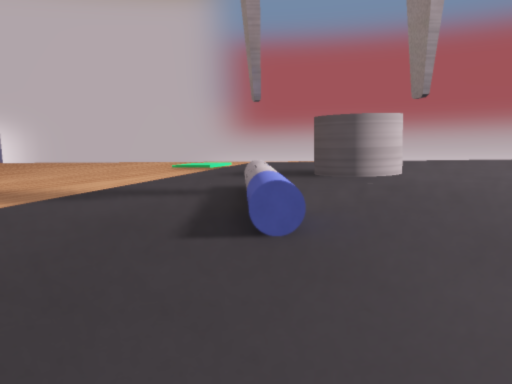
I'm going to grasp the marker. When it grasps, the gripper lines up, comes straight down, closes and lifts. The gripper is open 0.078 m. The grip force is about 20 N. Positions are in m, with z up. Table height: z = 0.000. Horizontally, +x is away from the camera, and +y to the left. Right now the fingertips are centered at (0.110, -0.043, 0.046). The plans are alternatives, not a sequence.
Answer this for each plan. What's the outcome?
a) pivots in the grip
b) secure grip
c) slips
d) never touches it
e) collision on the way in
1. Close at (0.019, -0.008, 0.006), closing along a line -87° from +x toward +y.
b
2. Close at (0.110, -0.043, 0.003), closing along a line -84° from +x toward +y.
e
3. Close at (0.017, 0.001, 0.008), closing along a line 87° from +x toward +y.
b
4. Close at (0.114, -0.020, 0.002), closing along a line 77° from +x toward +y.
b
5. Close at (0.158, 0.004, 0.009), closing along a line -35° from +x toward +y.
c
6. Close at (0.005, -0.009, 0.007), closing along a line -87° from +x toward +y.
d
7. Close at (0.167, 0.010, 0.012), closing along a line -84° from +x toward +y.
d
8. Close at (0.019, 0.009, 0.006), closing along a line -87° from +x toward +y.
b
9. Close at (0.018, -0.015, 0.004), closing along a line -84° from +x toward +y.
b
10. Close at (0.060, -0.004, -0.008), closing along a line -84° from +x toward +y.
e
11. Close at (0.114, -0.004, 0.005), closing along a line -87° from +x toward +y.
b
